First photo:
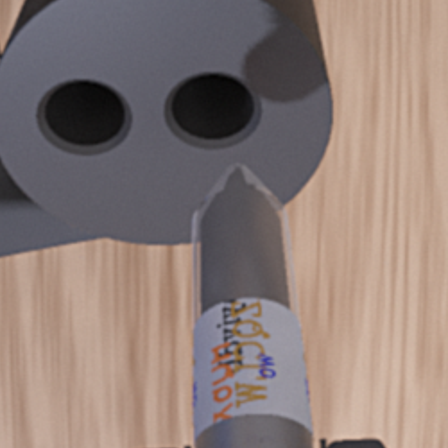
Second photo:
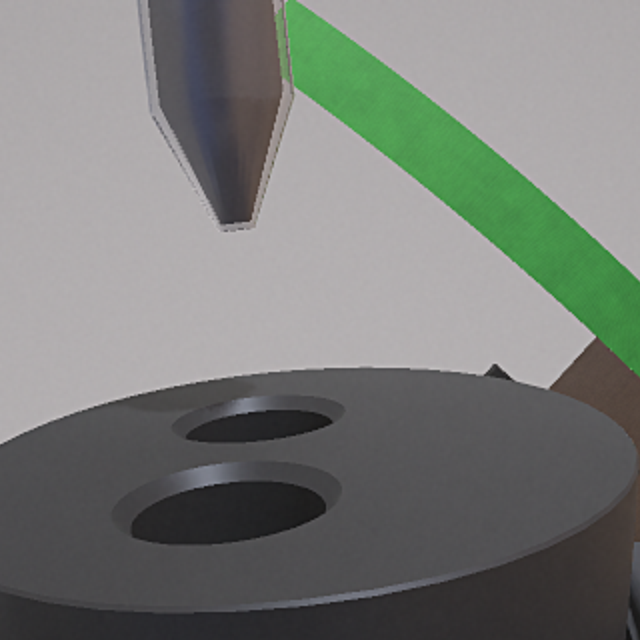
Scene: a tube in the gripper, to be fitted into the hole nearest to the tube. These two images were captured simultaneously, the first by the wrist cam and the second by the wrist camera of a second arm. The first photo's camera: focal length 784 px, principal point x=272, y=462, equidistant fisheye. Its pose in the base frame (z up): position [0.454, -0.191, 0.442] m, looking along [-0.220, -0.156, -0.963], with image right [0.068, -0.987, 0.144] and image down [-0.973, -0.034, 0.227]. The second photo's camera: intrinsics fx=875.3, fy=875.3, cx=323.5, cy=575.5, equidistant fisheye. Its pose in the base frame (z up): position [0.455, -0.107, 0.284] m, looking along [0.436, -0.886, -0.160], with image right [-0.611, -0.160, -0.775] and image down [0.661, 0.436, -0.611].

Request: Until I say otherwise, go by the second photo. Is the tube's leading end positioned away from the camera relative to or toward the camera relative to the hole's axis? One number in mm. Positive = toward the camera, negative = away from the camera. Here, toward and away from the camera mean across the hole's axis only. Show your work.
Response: The second photo: tip at x=236, y=230, hole at x=257, y=416
The first photo: tip at x=237, y=172, hole at x=212, y=111
Let g be the gap along the axis, d the offset away from the second photo's camera, and s the offset to the right in the second photo
s ≈ -0.3 mm
In the second photo it looks 21.3 mm out along the axis: 0.97 g + 0.25 d = 21.3
In the first photo it looks 4.5 mm across the axis (right is positive): 0.99 d + 0.17 s = 4.5
Solving: g = 20.8 mm, d = 4.6 mm
So: -4.6
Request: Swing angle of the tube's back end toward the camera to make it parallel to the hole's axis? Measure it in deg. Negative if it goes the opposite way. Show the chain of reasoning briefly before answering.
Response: If it were straight, the tube would be seen about 88° from end-on
It's seen about 89° from end-on
Its back end leans 89 - 88 = 1° away from the camera, so its tip points toward the camera
So: 1
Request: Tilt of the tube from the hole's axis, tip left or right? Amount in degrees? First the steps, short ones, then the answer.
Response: Tip at x=236, y=230
20 mm back along its center line: x=216, y=57
If it were straight, that would be at x=220, y=56
The difference has a component of 4.2 px left
At about 9.18 px/mm, that's 4.2 / 9.18 = 0.5 mm
Its back end leans asin(0.5 / 20) = 1° that way, so its tip points right
So: 1° right
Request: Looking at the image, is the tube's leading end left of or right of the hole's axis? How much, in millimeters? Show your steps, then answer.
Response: Tip at x=236, y=230, hole at x=257, y=416
Gap along the axis ≈ 20.8 mm
Pushed straight in, it lands at x=254, y=407
Its miss has a component of 2.8 px left
Scale that way ≈ 8.74 px/mm
Offset = 2.8 / 8.74 = 0.3 mm
So: 0.3 mm left
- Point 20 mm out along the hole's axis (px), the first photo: x=212, y=173
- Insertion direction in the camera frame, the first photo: [-0.05, -0.87, 0.49]
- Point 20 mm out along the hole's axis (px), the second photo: x=240, y=239
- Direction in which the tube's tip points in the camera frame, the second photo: [0.10, 0.91, 0.41]
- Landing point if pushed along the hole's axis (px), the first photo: x=235, y=107
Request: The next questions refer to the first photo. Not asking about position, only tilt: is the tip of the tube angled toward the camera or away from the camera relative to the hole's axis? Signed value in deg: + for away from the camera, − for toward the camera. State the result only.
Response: 1
